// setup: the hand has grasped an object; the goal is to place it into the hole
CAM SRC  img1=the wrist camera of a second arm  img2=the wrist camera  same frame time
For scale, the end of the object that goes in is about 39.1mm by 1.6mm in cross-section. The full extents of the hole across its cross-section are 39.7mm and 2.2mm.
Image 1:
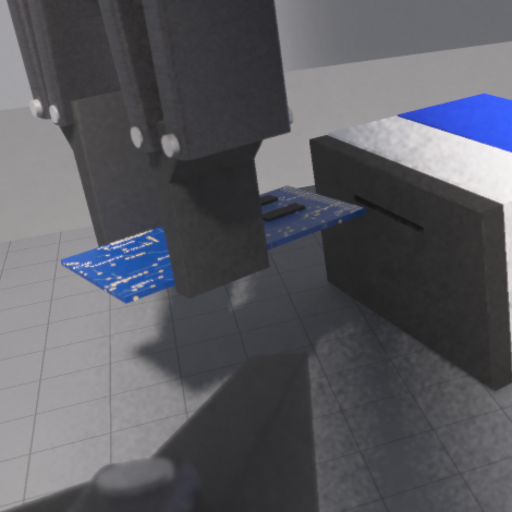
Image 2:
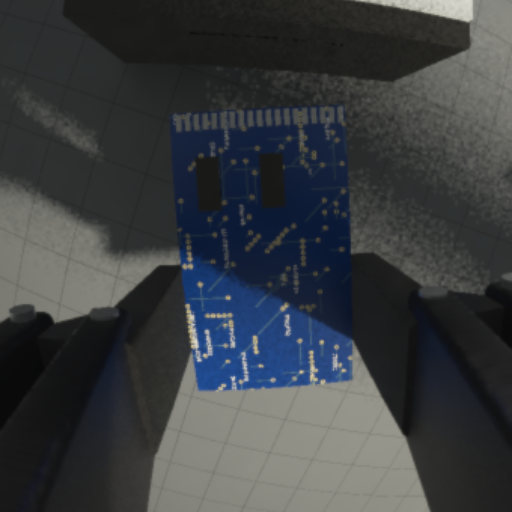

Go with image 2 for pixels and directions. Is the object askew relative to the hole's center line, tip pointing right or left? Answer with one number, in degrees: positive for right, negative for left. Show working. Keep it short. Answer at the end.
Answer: Tip at (257, 108)
50 mm back along its center line: (270, 323)
If it were straight, that would be at (245, 323)
The difference has a component of 25.1 px right
At about 4.21 px/mm, that's 25.1 / 4.21 = 6.0 mm
Its rear end leans asin(6.0 / 50) = 7° that way, so its tip points left
Final answer: -7
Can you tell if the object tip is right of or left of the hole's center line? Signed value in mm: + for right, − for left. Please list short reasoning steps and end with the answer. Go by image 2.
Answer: Tip at (257, 108), hole at (267, 37)
Gap along the axis ≈ 19.4 mm
Pushed straight in, it lands at (263, 25)
Its miss has a component of 5.2 px left
Scale that way ≈ 4.19 px/mm
Offset = 5.2 / 4.19 = 1.2 mm
Final answer: -1.2
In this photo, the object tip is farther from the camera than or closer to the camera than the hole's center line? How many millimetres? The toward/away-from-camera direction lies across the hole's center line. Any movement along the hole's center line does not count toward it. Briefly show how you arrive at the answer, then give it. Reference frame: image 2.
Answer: Image 2: tip at (257, 108), hole at (267, 37)
Image 1: tip at (325, 198), hole at (387, 213)
Let g be the gap along the axis, d the offset away from image 2's camera, and s the offset to the right in image 2
s ≈ -1.2 mm
In image 2 it looks 15.9 mm out along the axis: 0.96 g + 0.28 d = 15.9
In image 1 it looks -9.7 mm across the axis (down is positive): 0.93 d + 0.37 s = -9.7
Solving: g = 19.5 mm, d = -10.0 mm
Final answer: Closer, 10.0 mm
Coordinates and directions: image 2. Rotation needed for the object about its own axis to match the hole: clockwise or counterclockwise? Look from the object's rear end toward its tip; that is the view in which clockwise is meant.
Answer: Clockwise
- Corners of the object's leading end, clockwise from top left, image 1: (288, 185), (365, 207), (365, 213), (289, 190)
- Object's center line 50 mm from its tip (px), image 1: (162, 255)
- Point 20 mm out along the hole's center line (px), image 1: (329, 231)
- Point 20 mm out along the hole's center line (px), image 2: (261, 115)
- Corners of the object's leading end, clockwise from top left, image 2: (169, 114), (344, 104), (342, 105), (171, 114)
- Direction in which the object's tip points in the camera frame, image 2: [-0.05, -1.00, -0.07]
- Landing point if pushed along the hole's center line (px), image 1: (381, 181)
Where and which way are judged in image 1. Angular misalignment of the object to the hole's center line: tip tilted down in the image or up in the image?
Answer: Up
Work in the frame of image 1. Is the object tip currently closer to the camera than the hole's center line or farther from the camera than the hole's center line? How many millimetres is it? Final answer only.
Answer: Closer, 2.4 mm
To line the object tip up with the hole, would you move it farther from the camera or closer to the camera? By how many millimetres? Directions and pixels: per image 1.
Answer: Farther, 2.4 mm
